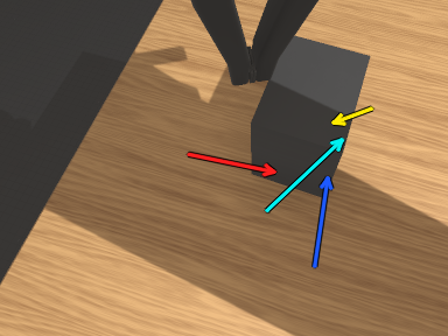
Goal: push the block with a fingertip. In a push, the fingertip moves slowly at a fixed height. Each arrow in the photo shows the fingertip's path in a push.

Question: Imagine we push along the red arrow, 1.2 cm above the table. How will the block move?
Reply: It slides, and turns counterclockwise by about 35° (seen from above).
